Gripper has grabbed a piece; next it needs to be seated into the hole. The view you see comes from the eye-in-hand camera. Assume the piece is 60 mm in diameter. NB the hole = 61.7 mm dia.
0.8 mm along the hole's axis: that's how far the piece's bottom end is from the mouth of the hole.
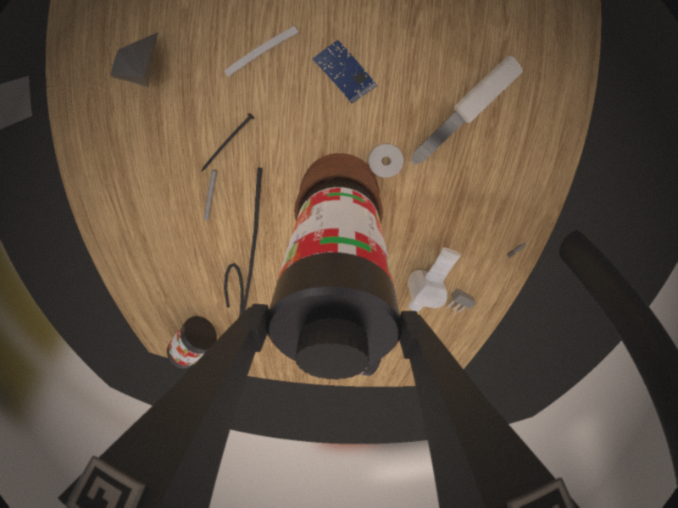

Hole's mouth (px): (338, 214)
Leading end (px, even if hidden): (338, 214)
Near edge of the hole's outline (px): (340, 177)
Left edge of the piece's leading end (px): (303, 213)
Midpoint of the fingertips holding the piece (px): (334, 320)
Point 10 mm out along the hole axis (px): (338, 220)
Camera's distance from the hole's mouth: 20.4 cm
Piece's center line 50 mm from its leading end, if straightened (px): (337, 251)
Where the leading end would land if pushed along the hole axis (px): (339, 214)
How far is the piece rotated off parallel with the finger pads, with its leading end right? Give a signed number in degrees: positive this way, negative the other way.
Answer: 0
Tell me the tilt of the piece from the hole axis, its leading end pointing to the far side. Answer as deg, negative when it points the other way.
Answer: 0
